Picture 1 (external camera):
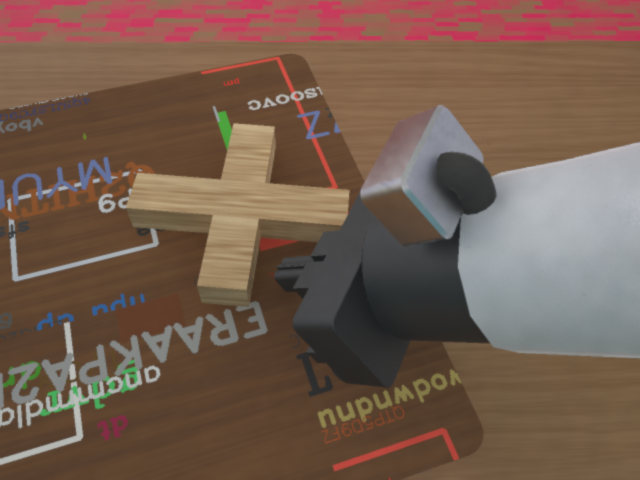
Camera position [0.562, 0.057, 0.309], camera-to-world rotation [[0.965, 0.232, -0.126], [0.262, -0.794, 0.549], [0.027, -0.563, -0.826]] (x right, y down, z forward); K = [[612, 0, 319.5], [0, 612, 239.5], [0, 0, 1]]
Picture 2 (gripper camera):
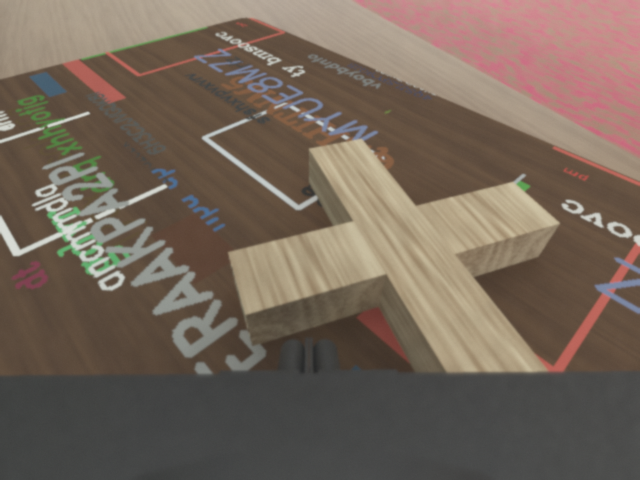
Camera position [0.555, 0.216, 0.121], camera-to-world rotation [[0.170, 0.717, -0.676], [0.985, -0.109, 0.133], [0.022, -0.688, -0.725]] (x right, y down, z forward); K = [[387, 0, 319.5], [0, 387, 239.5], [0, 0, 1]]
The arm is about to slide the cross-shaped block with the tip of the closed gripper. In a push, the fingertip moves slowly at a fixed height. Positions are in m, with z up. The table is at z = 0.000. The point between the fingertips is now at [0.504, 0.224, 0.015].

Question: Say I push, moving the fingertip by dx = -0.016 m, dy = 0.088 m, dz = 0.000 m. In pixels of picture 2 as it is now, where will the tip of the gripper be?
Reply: [551, 280]

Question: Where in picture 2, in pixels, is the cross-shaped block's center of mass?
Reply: [397, 254]

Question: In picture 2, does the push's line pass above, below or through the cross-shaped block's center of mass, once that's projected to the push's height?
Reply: Below it

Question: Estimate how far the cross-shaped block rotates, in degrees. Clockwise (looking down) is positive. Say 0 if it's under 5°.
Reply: -46
